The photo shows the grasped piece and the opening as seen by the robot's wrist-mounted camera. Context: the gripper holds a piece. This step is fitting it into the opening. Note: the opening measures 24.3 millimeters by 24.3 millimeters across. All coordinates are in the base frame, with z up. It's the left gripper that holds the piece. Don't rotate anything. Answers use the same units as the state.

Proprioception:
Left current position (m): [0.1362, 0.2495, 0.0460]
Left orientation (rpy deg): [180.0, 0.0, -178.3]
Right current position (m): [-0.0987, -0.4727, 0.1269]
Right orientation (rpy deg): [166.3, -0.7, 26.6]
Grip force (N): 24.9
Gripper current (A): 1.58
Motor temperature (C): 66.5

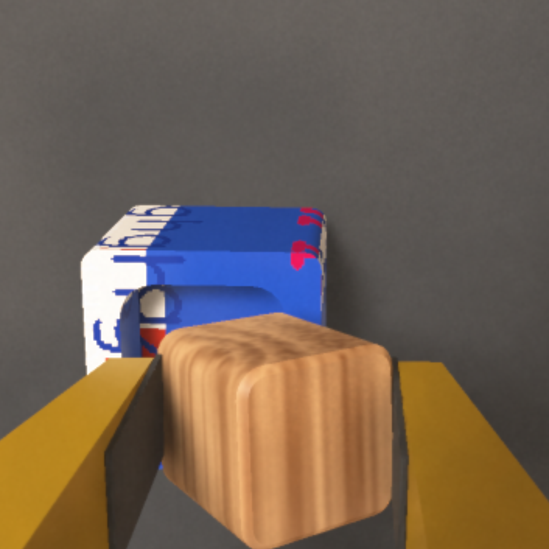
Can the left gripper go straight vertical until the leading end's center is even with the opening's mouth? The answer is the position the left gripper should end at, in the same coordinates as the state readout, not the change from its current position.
[0.1362, 0.2495, 0.0330]
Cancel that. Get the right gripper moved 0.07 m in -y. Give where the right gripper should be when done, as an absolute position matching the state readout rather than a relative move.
[-0.0987, -0.5427, 0.1269]
